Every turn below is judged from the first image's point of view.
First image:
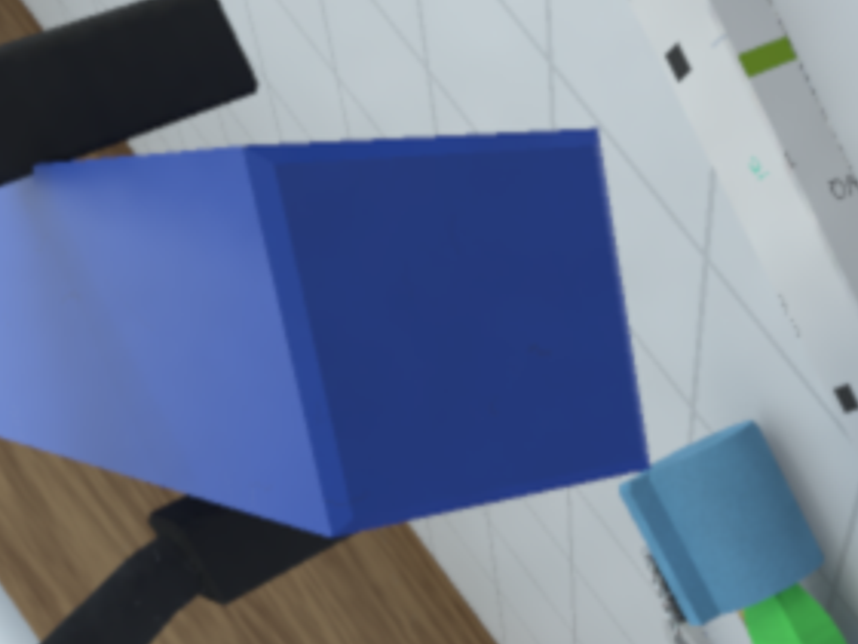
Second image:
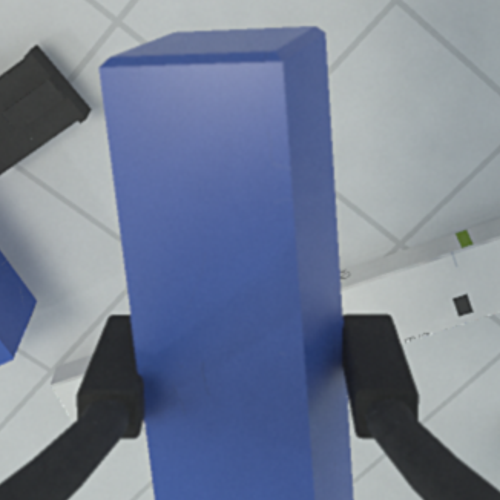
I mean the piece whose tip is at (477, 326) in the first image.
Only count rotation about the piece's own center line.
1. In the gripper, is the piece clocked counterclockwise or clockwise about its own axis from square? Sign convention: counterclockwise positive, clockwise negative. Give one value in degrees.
-16
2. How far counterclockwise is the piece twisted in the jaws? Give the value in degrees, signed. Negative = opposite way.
-16
